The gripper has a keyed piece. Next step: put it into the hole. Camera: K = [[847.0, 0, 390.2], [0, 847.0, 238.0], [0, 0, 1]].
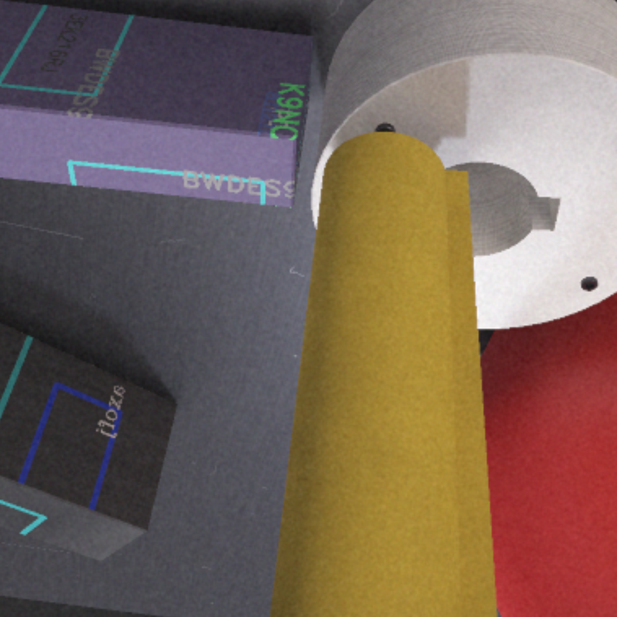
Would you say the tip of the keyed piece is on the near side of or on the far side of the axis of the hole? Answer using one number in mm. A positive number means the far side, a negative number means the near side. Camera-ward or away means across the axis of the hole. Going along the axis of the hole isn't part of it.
-15.8
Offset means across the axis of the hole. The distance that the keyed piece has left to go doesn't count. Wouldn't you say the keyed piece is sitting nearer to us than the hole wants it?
Yes
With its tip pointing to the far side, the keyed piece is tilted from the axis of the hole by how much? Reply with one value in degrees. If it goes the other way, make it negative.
0
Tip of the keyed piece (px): [384, 180]
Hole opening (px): [474, 212]
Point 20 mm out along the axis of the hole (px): [479, 279]
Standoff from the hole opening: 7.2 mm
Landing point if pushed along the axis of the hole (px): [385, 158]
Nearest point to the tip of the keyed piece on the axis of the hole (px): [476, 235]
